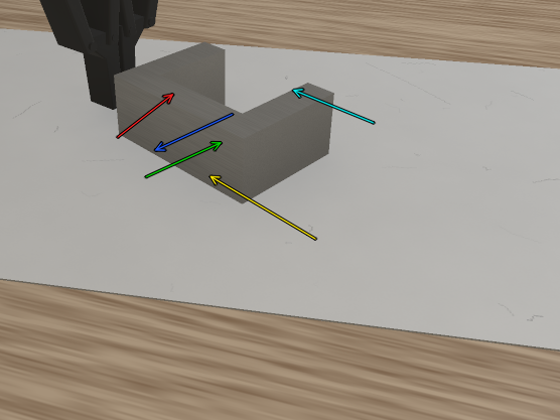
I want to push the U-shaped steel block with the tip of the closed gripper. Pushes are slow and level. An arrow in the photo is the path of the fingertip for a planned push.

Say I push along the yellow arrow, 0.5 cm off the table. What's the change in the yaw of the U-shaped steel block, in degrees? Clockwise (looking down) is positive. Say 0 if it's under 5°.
7
